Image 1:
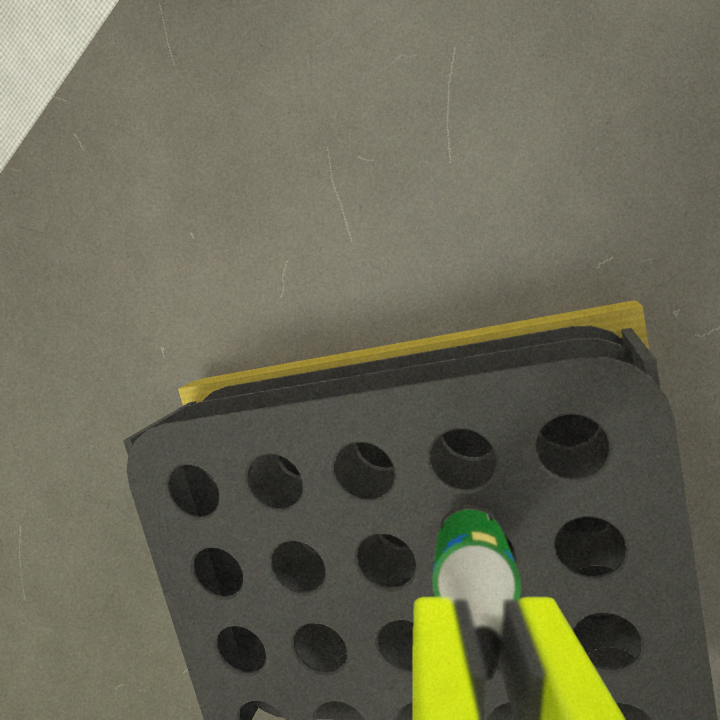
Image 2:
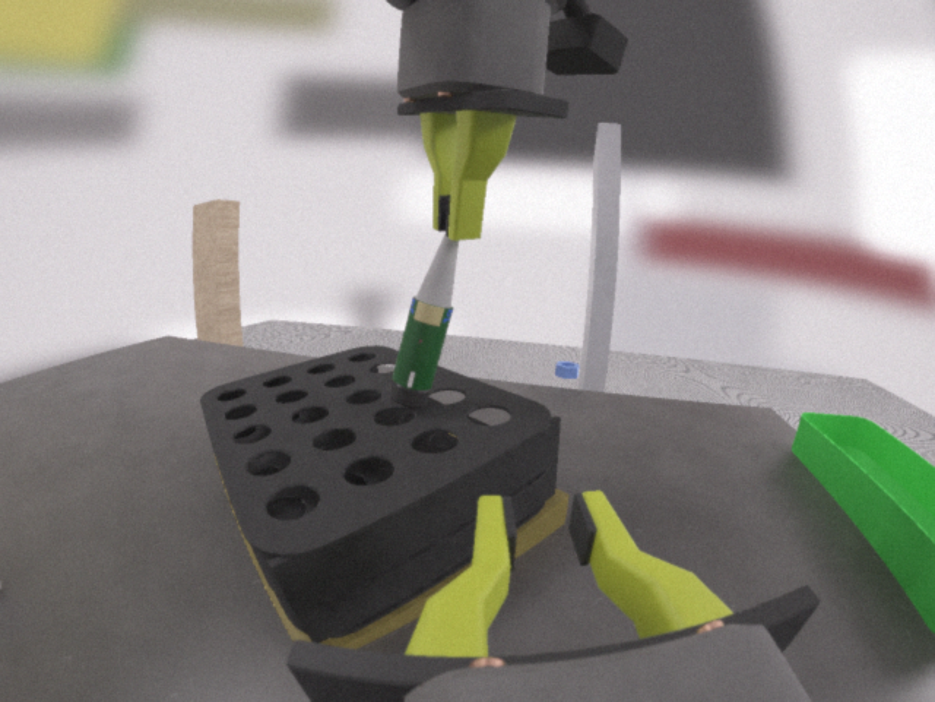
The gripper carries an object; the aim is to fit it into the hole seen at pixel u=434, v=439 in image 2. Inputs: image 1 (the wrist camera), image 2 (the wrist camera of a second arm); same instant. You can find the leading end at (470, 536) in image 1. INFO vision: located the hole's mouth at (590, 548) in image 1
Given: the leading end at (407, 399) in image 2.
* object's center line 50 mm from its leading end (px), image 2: (435, 293)
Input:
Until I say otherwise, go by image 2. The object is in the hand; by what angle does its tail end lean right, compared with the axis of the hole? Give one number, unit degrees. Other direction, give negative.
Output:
19
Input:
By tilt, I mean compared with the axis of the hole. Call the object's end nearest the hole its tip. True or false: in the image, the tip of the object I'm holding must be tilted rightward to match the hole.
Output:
True
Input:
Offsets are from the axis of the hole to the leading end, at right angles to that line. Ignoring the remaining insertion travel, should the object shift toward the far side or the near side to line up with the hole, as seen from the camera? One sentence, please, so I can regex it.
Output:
It should shift toward the near side.
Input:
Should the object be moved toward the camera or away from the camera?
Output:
toward the camera
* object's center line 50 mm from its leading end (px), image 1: (476, 589)
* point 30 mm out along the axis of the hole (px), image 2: (428, 368)
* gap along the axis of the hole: 5 mm
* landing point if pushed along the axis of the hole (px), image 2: (408, 408)
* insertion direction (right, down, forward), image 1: [0.26, -0.24, 0.93]
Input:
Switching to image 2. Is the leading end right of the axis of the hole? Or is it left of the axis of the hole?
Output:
left
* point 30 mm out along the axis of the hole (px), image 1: (601, 616)
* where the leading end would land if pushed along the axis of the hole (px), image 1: (471, 528)
